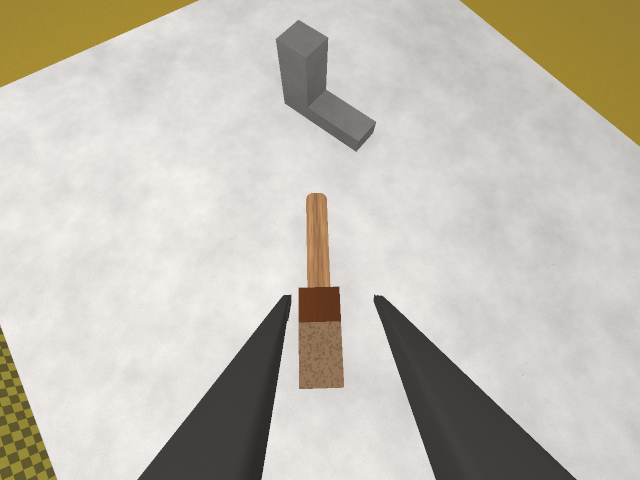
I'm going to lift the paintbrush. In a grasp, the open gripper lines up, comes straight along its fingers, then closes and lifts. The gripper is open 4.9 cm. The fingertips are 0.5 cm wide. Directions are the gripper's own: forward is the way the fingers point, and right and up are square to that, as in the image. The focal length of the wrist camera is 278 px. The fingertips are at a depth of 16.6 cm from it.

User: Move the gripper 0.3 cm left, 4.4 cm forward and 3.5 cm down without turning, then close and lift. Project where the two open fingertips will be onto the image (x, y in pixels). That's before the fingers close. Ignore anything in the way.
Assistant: (293, 309) and (356, 309)

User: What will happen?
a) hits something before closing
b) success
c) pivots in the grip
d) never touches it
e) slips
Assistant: b
